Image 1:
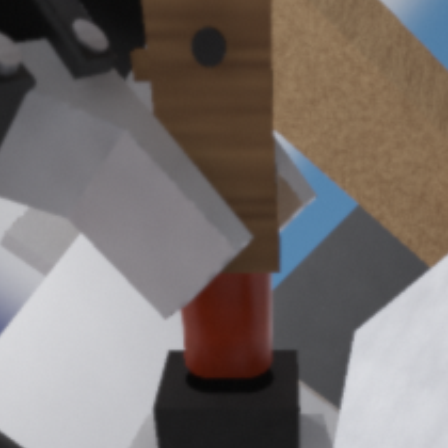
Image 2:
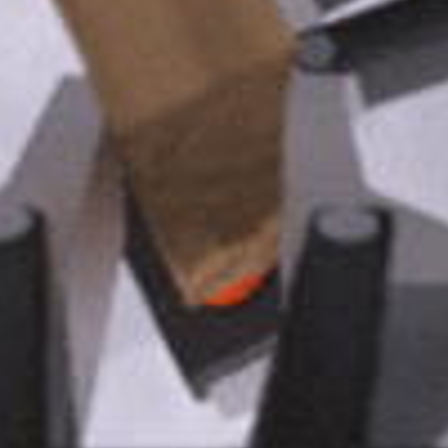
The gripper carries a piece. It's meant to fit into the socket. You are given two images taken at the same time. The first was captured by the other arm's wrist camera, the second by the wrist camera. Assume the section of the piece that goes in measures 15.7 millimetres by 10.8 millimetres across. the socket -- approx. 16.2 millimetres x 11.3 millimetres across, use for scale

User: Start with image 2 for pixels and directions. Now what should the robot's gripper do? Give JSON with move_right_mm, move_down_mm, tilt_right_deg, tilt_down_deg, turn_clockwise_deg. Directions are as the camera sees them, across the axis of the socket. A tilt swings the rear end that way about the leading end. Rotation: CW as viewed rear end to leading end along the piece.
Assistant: {"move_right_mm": 0.2, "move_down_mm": -0.1, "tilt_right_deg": 0, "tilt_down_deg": 0, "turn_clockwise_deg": 0}
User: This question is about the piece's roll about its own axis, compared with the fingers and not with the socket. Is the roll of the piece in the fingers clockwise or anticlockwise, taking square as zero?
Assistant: anticlockwise
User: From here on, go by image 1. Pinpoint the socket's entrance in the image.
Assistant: [229, 377]
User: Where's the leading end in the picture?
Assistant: [229, 362]
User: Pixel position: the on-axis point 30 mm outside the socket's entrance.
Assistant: [221, 212]
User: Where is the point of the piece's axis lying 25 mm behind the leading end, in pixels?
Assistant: [221, 226]
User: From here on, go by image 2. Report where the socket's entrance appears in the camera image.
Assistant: [214, 242]
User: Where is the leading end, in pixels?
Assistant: [211, 239]
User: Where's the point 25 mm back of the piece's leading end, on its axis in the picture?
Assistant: [197, 186]
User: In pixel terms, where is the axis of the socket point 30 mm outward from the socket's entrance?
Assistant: [198, 178]
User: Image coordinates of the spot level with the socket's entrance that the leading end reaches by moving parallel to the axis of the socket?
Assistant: [212, 244]
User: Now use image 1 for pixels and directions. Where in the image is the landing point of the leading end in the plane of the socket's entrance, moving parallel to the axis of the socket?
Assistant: [229, 376]
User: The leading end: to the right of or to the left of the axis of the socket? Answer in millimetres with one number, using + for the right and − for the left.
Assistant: 0.0
